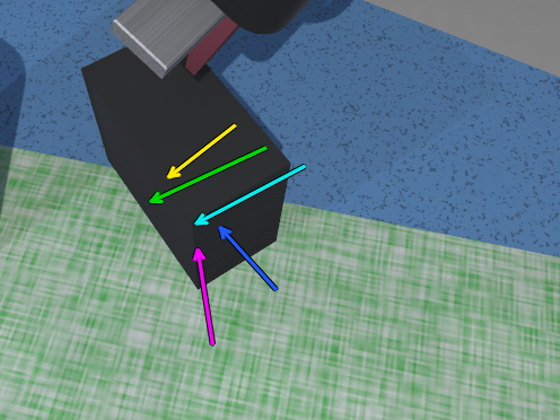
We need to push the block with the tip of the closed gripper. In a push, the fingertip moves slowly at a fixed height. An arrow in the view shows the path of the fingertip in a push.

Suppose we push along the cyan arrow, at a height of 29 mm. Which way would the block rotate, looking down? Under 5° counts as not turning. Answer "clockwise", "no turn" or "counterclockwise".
clockwise
